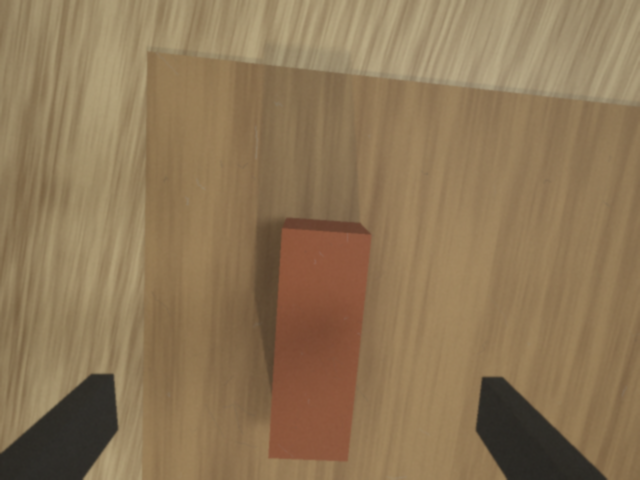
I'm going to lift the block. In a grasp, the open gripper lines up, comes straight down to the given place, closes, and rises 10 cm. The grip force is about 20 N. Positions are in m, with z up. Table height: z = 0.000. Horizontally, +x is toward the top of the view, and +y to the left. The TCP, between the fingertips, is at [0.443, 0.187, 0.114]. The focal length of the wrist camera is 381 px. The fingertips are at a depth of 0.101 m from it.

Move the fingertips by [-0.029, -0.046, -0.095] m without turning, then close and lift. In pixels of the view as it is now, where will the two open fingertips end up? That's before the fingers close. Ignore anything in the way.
[300, 339] and [480, 341]

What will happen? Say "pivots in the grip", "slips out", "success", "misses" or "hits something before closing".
hits something before closing
